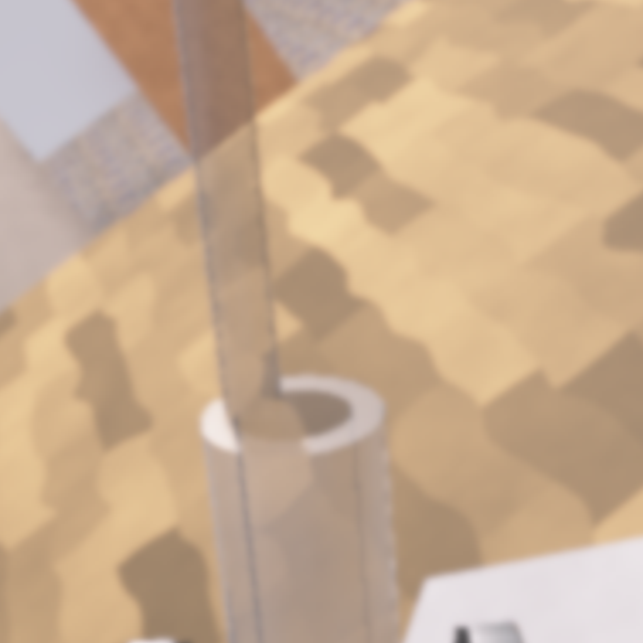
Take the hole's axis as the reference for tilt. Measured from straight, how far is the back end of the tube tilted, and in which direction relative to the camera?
6°, toward the camera

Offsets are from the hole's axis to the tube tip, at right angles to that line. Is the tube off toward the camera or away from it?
away

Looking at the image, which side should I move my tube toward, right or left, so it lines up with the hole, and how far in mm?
Right, 2.8 mm
